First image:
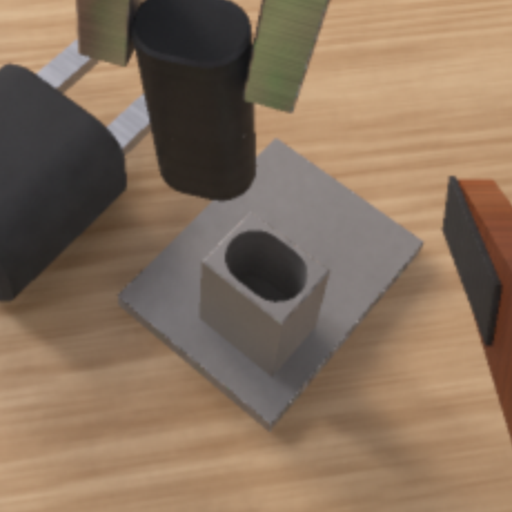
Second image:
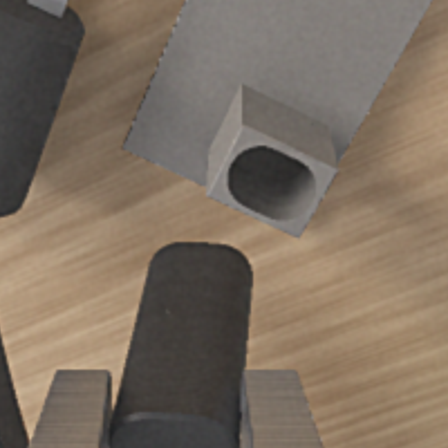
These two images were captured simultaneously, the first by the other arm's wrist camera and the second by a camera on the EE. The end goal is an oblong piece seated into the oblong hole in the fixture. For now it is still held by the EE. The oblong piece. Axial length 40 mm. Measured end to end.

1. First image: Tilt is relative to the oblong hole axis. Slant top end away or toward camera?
away
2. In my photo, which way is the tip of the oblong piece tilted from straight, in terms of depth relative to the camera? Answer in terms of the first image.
Away from the camera
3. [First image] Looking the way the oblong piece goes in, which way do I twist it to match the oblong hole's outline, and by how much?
Clockwise, 24.7°
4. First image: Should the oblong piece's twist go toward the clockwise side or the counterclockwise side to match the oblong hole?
clockwise
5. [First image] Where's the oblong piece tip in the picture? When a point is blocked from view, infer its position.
(207, 167)
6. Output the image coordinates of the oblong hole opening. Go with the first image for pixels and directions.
(266, 265)
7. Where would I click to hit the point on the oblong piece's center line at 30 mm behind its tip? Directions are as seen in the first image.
(195, 66)
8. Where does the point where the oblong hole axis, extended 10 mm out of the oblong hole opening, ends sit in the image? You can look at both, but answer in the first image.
(270, 239)
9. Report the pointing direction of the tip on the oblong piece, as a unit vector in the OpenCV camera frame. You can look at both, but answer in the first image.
[0.07, 0.52, 0.85]
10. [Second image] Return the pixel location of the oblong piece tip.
(200, 273)
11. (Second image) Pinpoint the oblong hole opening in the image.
(271, 184)
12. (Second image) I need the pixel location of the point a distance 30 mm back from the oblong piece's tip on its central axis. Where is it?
(180, 399)
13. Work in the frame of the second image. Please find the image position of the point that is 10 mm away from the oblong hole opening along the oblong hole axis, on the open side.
(273, 206)
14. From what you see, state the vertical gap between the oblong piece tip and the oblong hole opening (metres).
0.0315 m
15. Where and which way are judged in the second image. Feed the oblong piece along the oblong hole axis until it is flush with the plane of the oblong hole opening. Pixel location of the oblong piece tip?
(206, 194)
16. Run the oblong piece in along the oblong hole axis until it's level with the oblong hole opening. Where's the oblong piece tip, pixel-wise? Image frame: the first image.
(203, 259)
